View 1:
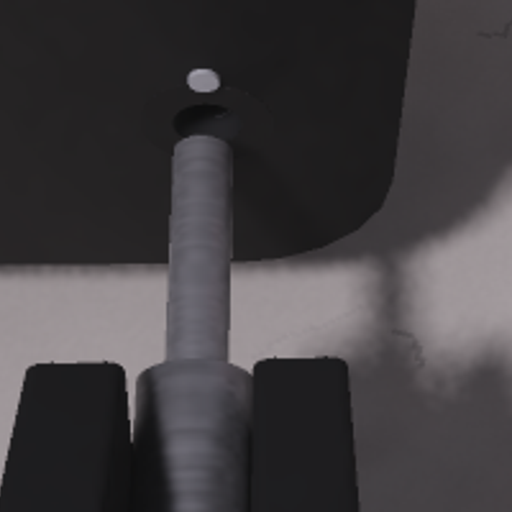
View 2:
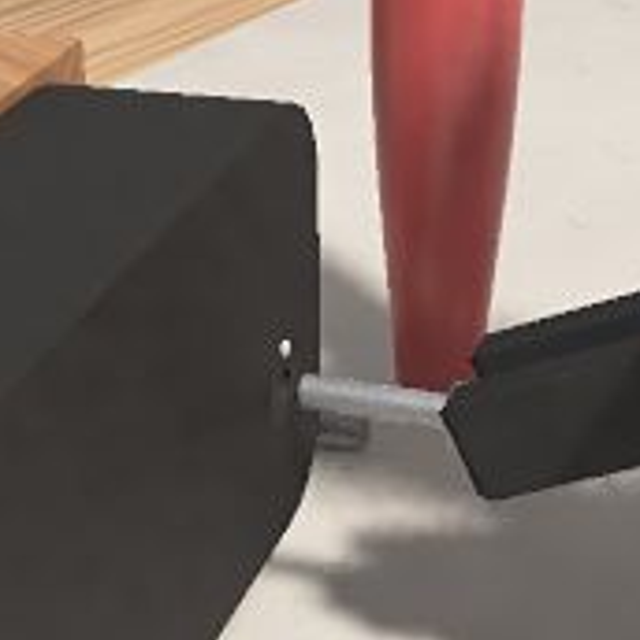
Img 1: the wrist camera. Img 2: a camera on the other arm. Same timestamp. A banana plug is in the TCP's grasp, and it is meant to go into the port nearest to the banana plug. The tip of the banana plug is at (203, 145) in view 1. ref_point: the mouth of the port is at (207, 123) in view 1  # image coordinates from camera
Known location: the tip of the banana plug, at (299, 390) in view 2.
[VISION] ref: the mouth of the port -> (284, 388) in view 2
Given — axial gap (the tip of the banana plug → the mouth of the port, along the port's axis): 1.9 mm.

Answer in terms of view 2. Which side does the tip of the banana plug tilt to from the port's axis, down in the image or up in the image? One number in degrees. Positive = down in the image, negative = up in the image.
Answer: 0

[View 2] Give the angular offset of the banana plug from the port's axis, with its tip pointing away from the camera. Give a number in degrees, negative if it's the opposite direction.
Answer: 0

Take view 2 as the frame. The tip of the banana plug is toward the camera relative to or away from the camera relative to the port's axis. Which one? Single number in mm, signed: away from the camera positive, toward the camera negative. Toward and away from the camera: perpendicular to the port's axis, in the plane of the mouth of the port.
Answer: -0.3

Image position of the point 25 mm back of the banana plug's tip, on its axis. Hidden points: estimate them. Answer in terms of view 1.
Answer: (192, 491)

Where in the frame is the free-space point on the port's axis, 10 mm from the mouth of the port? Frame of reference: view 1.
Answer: (205, 247)

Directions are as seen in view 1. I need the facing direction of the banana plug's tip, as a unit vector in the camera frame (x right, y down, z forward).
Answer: [-0.07, -0.87, 0.49]

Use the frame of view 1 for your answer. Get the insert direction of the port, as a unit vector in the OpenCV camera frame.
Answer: [-0.08, -0.87, 0.49]

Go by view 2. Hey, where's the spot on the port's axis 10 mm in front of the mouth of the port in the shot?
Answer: (368, 399)

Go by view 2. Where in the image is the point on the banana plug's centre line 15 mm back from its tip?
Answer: (427, 409)

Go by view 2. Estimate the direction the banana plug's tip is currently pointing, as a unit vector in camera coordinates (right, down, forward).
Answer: [-0.90, -0.14, 0.41]

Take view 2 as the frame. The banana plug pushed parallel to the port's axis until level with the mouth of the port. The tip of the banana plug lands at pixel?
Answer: (283, 387)

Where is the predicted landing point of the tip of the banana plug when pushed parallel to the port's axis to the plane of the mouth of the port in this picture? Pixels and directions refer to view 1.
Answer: (204, 122)
